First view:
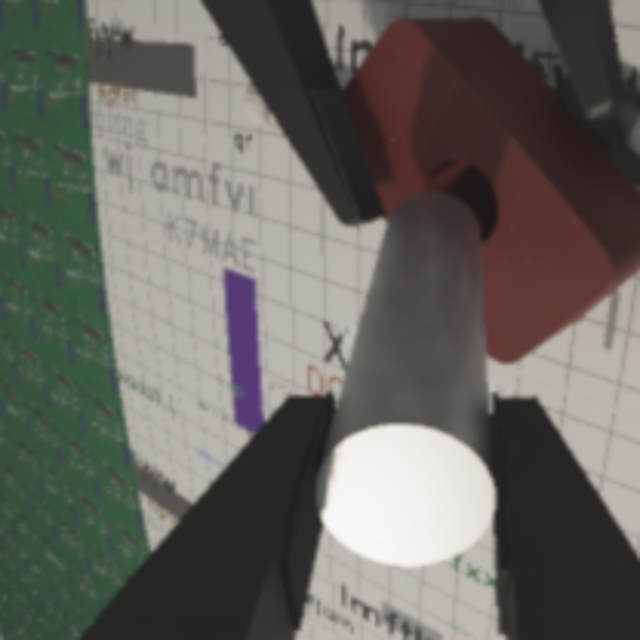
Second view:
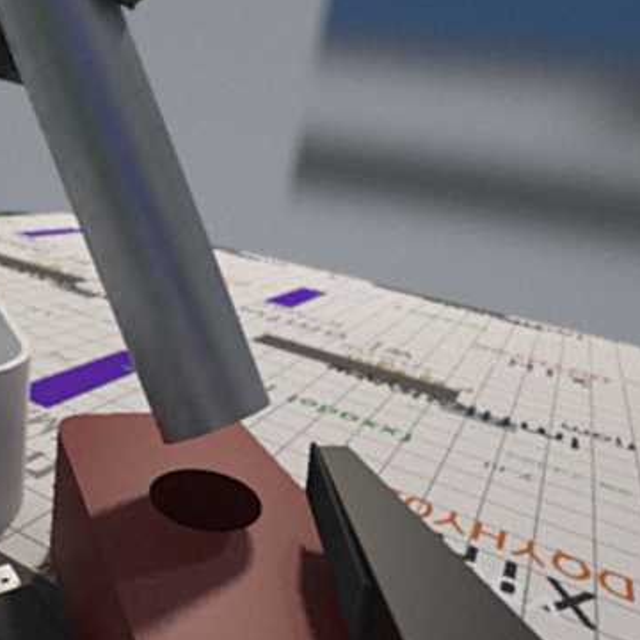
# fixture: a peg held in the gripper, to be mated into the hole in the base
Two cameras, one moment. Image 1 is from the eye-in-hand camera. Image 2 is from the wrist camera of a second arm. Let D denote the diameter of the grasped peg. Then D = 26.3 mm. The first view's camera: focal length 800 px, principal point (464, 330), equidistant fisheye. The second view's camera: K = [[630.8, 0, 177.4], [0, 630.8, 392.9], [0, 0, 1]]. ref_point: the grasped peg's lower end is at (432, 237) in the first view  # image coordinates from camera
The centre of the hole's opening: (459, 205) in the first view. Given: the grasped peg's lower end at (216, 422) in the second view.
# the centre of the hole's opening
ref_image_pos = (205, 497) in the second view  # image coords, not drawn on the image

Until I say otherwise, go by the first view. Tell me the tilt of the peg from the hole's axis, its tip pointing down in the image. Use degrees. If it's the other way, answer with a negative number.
-17
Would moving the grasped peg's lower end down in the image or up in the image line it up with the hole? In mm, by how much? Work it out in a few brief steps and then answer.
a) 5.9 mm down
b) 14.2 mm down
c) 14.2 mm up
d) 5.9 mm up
Tip at (432, 237), hole at (459, 205)
Gap along the axis ≈ 16.7 mm
Pushed straight in, it lands at (466, 224)
Its miss has a component of 20.3 px down in the image
Scale that way ≈ 3.43 px/mm
Offset = 20.3 / 3.43 = 5.9 mm
=> d
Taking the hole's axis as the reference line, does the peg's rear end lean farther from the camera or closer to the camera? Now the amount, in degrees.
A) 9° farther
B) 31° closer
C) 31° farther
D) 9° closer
B
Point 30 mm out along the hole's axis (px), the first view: (394, 228)
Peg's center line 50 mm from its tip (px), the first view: (424, 314)
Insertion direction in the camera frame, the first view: [0.57, -0.32, 0.76]
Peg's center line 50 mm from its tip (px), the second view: (137, 216)
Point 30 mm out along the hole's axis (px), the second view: (227, 378)
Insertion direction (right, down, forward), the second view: [-0.14, 0.91, 0.39]
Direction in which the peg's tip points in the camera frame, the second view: [0.36, 0.93, 0.06]
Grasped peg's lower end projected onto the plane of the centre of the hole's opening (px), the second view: (205, 484)
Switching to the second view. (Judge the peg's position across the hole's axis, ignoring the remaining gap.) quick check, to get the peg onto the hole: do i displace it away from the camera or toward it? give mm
toward the camera, 5.9 mm
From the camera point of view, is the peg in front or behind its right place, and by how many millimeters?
Behind, 5.9 mm
